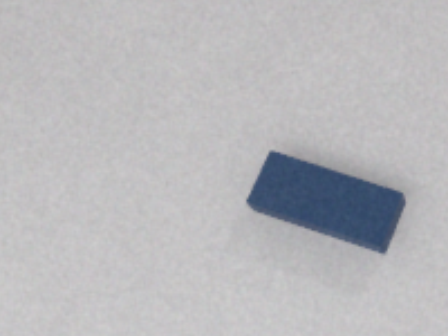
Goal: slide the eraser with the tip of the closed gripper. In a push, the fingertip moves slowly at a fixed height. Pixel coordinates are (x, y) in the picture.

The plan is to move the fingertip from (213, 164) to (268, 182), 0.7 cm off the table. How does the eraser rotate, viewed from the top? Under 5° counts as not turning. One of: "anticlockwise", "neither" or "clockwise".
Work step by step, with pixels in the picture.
In the picture, it goes mostly right.
The center of mass is at (327, 202).
The push's line passes through the center of mass.
Pushing right, through the center of mass, slides it with almost no turn.
Answer: neither
